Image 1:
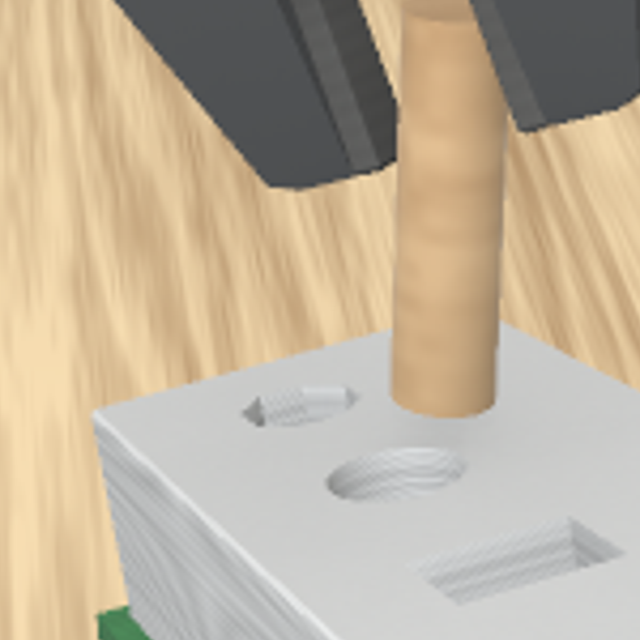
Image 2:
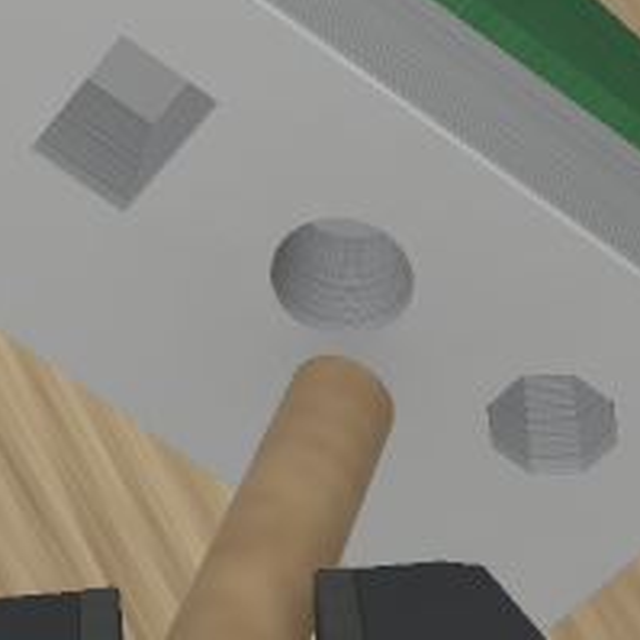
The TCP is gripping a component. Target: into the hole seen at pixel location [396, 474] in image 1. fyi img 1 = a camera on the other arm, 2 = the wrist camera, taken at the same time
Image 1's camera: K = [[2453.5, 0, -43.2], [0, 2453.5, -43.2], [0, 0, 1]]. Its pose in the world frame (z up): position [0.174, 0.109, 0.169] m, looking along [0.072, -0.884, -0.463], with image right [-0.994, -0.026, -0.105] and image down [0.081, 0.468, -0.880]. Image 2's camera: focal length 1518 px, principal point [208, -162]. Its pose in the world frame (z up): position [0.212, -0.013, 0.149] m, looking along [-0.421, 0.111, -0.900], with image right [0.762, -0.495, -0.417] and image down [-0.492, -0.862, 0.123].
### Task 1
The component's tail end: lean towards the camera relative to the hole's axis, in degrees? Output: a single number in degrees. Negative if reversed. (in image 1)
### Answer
7
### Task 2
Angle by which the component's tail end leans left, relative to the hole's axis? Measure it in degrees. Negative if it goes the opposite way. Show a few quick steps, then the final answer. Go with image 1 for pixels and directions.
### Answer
Tip at [442, 394]
30 mm back along its center line: [456, 14]
If it were straight, that would be at [372, 9]
The difference has a component of 80.2 px right
At about 13.92 px/mm, that's 80.2 / 13.92 = 5.8 mm
Its tail end leans asin(5.8 / 30) = 11° that way, so its tip points left
Answer: -11
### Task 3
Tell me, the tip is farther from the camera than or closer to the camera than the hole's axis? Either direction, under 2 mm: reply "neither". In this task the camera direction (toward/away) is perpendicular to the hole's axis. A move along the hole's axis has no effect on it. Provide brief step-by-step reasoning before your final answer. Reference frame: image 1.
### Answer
Image 1: tip at [442, 394], hole at [396, 474]
Image 2: tip at [341, 401], hole at [341, 278]
Let g be the gap along the axis, d the offset away from image 1's camera, and s the offset to the right in image 1
s ≈ 4.4 mm
In image 1 it looks 5.2 mm out along the axis: 0.94 g + 0.35 d = 5.2
In image 2 it looks 0.8 mm across the axis (right is positive): 0.6 d - 0.8 s = 0.8
Solving: g = 2.9 mm, d = 7.2 mm
Answer: Farther
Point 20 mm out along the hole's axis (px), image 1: [347, 210]
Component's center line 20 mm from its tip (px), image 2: [247, 617]
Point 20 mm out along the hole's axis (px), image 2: [322, 486]
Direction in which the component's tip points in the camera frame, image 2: [0.36, -0.34, 0.87]
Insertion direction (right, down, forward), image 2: [0.14, -0.35, 0.92]
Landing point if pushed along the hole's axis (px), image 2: [344, 374]
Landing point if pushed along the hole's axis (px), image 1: [449, 431]
